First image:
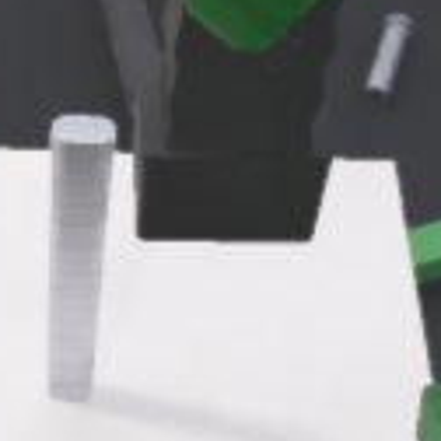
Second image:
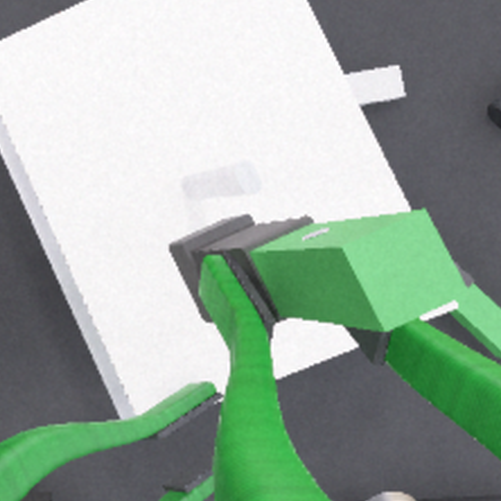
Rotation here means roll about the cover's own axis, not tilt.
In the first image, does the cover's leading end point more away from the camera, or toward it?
Away
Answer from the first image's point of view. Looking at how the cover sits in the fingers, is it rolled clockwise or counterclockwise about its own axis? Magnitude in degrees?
Counterclockwise, 23.7 degrees
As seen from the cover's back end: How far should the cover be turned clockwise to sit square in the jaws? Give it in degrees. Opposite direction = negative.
23.7
